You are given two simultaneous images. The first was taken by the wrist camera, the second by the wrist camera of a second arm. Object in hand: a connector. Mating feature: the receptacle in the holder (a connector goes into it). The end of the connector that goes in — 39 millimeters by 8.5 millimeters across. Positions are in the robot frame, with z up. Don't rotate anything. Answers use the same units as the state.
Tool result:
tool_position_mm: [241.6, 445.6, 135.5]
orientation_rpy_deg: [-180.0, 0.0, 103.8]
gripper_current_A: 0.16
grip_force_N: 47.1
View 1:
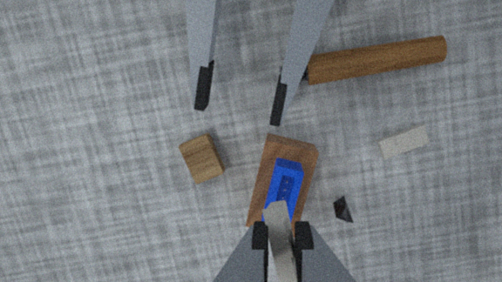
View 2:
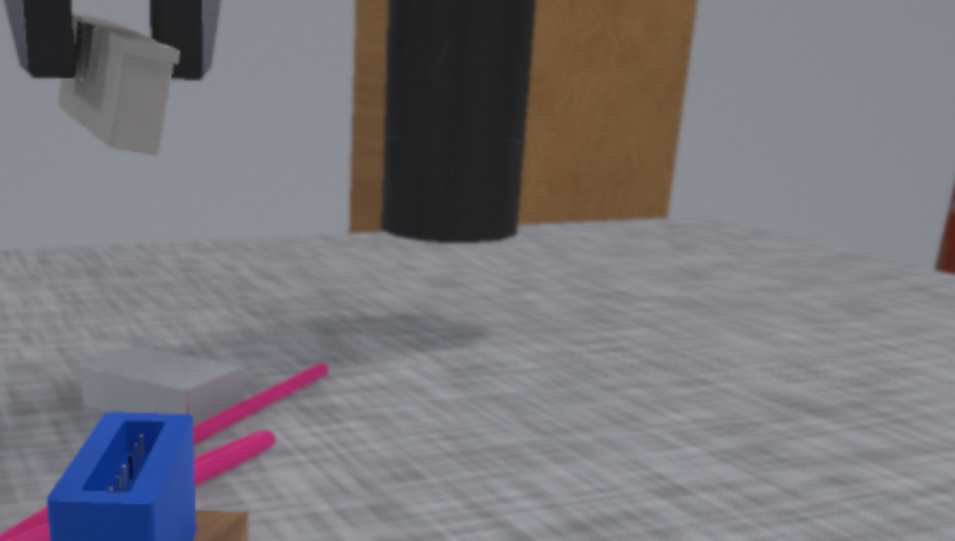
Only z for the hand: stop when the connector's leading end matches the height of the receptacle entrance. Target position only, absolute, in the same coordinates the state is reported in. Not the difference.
[241.6, 445.6, 73.8]
